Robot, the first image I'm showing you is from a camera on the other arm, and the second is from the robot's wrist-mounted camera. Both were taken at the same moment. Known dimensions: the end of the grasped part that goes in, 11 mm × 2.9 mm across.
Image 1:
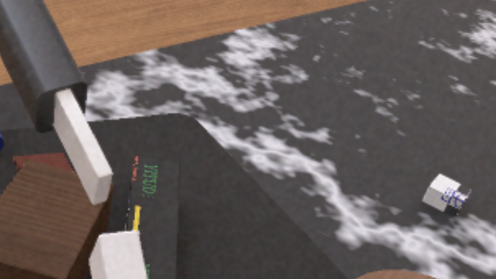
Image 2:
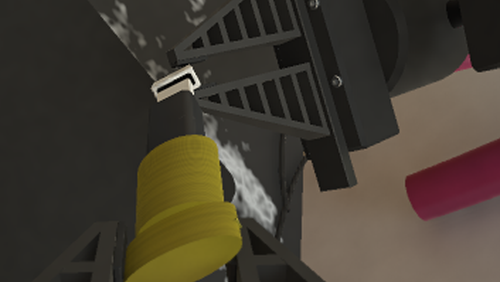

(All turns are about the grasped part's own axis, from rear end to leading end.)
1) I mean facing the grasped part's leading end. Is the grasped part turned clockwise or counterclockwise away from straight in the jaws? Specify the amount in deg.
clockwise, 27°
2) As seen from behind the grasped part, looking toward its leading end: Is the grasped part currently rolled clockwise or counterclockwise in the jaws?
counterclockwise
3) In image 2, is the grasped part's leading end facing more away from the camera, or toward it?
away
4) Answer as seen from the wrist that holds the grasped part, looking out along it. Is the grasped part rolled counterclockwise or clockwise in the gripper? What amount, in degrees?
counterclockwise, 27°
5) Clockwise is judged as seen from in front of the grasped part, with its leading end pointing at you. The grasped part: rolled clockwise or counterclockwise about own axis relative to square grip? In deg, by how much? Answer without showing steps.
clockwise, 27°
